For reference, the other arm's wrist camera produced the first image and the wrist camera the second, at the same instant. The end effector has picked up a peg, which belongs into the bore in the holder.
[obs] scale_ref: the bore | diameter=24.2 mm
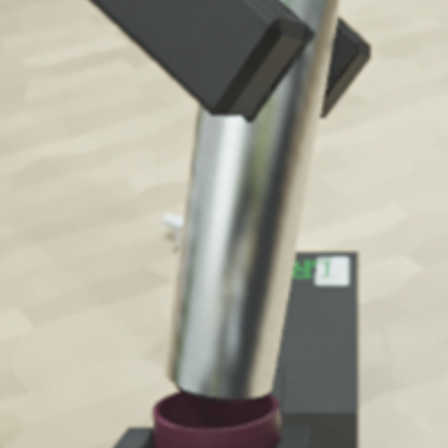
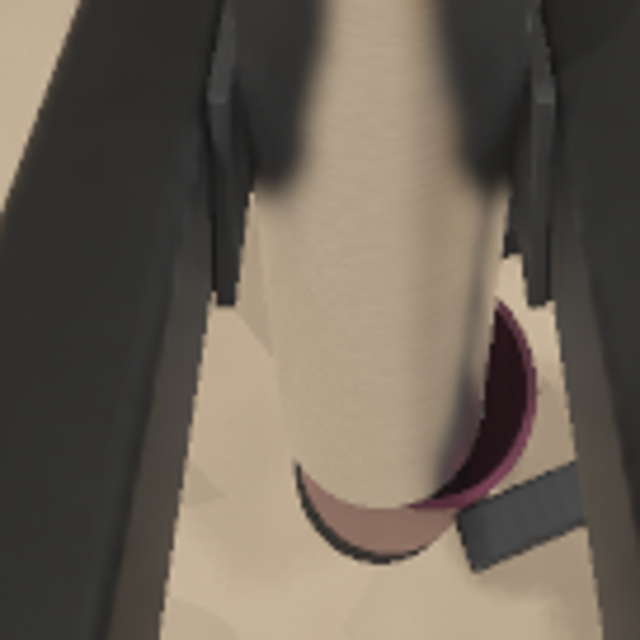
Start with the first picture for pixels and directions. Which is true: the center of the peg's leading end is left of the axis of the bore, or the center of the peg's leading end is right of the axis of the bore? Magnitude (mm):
Right, 0.3 mm

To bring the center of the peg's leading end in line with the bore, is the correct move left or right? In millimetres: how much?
Left, 0.3 mm

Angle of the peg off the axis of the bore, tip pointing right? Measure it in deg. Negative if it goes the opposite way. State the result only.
-11

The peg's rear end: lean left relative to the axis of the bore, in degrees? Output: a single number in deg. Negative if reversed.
-11

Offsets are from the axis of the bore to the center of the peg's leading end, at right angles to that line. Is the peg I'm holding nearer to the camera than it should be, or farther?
It's farther than it should be.

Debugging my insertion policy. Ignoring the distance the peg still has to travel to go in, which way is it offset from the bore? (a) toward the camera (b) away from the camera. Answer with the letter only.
b

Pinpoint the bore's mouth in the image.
(215, 406)

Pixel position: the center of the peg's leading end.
(216, 385)

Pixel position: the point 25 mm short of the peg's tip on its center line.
(233, 273)

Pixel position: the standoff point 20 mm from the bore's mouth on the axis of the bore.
(210, 314)

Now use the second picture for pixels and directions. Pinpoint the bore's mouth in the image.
(427, 382)

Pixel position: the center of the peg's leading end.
(381, 402)

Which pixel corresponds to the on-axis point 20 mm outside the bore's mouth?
(445, 350)

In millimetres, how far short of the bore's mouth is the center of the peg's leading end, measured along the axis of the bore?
2.4 mm

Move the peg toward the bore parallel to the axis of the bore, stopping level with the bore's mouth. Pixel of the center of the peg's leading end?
(379, 405)

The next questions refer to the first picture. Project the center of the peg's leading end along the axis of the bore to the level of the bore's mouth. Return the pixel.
(217, 396)

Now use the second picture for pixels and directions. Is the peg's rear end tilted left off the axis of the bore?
Yes

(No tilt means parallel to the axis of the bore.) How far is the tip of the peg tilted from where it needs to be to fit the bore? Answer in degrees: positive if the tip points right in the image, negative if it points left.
+4°
